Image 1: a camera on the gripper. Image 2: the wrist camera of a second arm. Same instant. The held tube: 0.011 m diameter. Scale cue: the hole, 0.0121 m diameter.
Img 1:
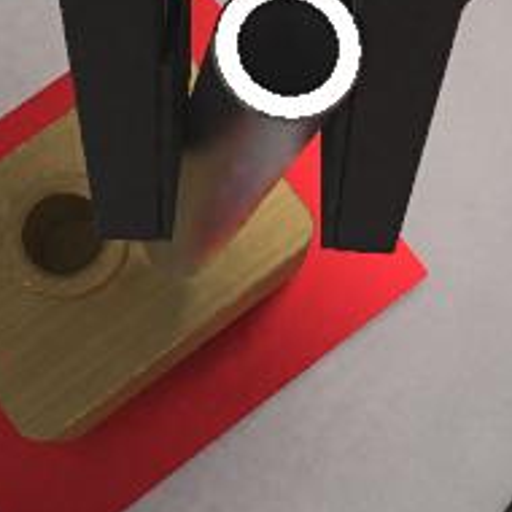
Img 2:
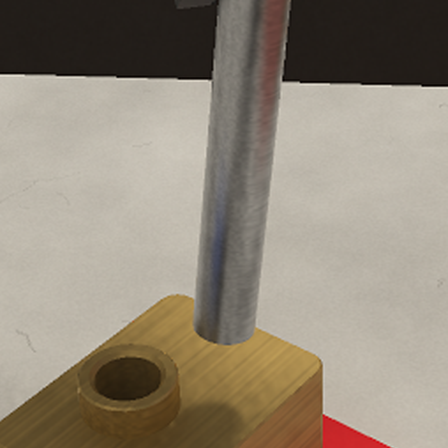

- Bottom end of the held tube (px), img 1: (182, 238)
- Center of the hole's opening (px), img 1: (63, 232)
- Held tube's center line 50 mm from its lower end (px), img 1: (222, 165)
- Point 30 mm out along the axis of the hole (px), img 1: (32, 193)
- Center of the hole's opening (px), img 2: (127, 374)
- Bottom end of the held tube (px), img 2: (223, 325)
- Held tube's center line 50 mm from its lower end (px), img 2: (248, 67)
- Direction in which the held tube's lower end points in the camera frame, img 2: [-0.05, 0.88, 0.47]
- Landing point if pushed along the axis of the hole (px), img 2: (225, 364)
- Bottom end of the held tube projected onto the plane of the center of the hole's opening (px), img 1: (185, 247)
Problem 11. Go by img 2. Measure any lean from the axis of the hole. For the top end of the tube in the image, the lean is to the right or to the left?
right
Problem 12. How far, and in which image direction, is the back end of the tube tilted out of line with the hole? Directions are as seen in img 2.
6.8° to the right
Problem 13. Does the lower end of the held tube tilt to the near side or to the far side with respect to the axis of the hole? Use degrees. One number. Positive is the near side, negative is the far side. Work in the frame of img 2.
1.0
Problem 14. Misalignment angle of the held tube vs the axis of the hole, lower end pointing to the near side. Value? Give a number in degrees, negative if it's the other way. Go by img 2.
1.0
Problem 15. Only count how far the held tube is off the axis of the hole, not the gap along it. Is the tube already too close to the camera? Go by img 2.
No
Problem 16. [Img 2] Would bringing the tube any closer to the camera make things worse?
No
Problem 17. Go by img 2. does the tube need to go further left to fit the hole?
yes
